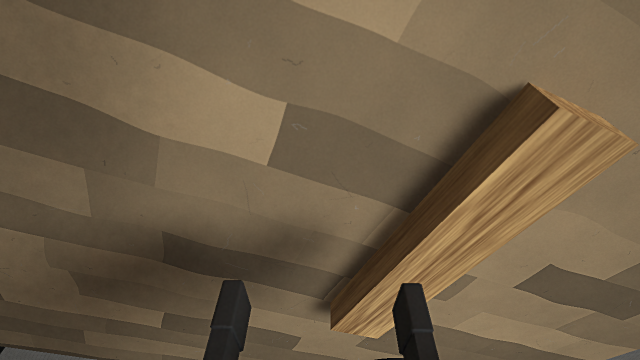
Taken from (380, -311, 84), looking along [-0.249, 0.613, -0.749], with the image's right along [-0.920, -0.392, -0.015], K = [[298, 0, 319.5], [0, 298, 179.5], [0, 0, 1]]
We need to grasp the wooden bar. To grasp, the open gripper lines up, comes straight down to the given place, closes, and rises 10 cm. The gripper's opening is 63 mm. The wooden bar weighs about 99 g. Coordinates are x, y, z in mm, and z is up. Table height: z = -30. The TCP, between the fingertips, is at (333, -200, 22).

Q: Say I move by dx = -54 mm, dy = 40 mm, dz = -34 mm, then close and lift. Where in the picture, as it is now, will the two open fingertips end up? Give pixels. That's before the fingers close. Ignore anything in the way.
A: (326, 289) and (424, 291)

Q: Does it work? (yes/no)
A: no

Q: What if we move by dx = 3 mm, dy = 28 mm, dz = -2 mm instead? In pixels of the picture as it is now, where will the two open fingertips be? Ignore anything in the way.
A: (227, 315) and (357, 318)

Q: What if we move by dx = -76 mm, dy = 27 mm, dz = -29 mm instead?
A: (367, 294) and (470, 296)

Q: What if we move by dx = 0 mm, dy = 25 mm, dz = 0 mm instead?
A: (235, 318) and (367, 320)
